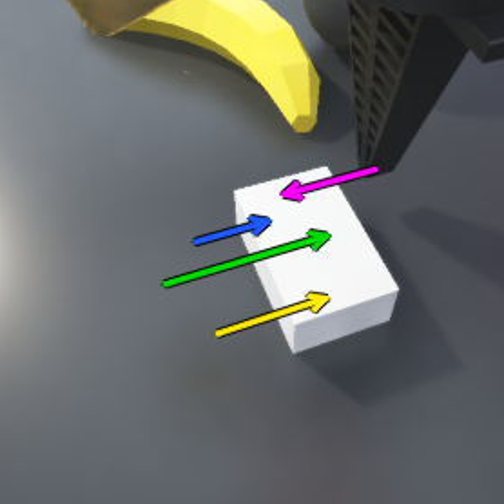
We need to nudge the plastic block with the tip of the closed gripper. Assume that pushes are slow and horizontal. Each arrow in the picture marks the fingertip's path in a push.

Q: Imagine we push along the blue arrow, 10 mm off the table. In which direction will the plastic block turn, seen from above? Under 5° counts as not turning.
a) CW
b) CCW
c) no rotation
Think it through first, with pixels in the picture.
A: The push goes from (195, 241) to (267, 221).
In the picture, it goes mostly right.
The center of mass is at (310, 254).
The push's line passes above the center of mass.
Pushing right, above the center of mass, turns it clockwise.
Answer: a
